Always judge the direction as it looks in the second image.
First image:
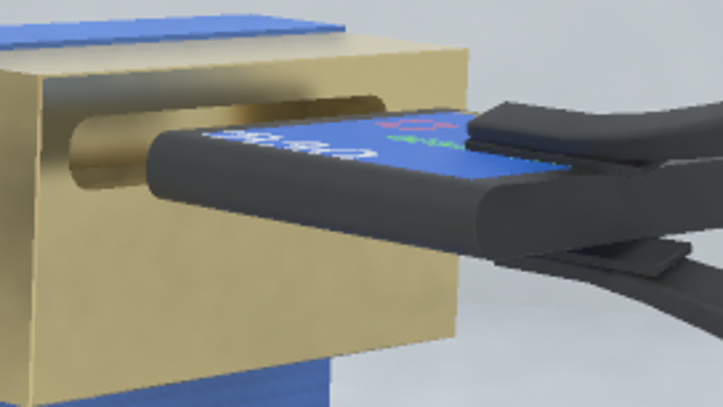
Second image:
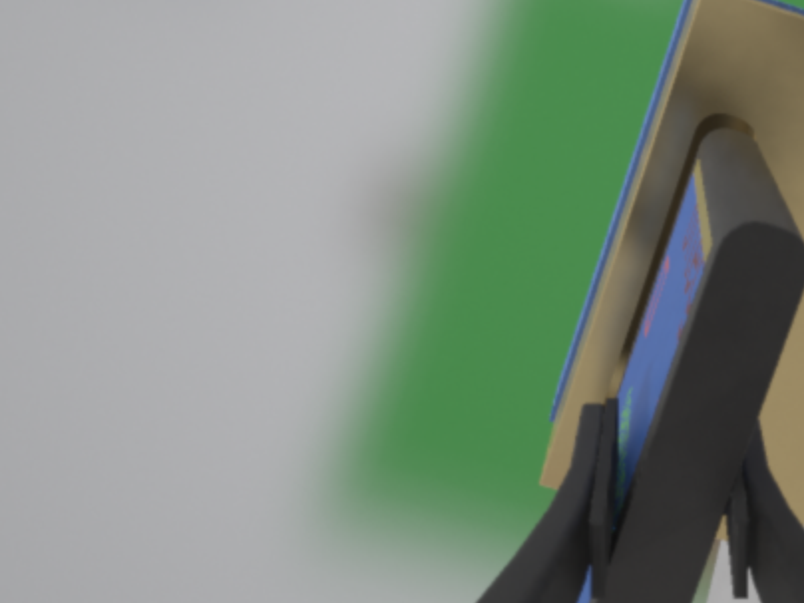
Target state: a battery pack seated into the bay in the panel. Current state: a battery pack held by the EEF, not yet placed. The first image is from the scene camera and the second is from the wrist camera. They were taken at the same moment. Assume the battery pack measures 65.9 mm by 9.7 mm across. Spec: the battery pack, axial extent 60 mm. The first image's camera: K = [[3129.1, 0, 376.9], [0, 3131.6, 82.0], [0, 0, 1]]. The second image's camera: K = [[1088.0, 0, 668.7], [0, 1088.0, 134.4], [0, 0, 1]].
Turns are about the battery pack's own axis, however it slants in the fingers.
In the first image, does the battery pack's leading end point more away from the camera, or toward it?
Away
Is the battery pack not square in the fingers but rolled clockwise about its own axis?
Yes
